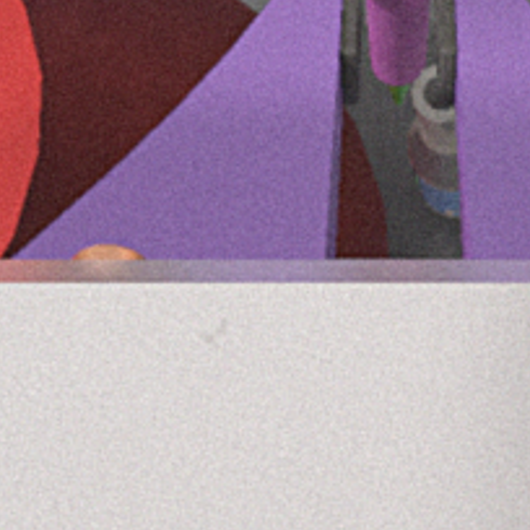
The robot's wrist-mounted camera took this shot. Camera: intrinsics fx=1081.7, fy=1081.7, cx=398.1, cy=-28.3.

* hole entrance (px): (441,93)
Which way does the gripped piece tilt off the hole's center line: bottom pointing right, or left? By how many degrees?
left, 5°
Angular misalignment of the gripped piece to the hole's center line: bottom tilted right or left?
left
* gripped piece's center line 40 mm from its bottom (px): (398,23)
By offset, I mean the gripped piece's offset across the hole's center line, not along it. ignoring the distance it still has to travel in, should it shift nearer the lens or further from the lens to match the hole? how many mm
further from the lens, 3 mm
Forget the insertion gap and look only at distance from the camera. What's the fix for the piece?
Move it away from the camera.
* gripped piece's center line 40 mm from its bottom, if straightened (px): (371,19)
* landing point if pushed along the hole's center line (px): (404,121)
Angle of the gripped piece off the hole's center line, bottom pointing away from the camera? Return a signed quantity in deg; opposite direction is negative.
2
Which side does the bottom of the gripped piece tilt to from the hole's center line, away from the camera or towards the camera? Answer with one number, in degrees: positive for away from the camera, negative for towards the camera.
2
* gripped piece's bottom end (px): (398,102)
